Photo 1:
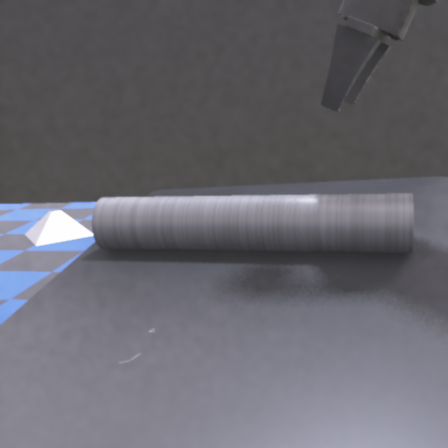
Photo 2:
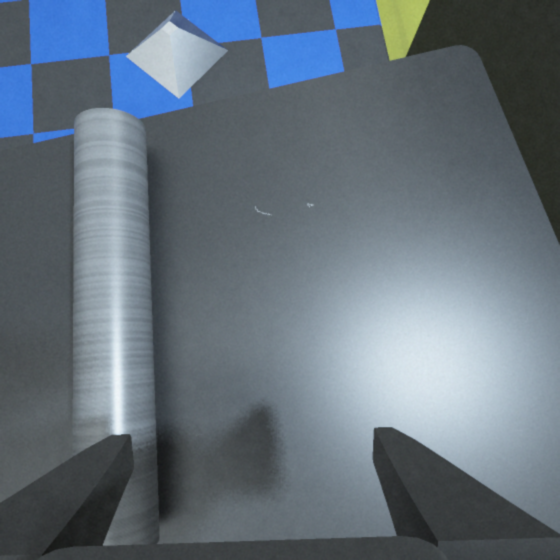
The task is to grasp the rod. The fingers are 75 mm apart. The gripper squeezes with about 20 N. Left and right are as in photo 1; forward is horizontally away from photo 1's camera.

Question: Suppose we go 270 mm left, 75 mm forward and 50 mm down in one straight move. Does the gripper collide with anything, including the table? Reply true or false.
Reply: false
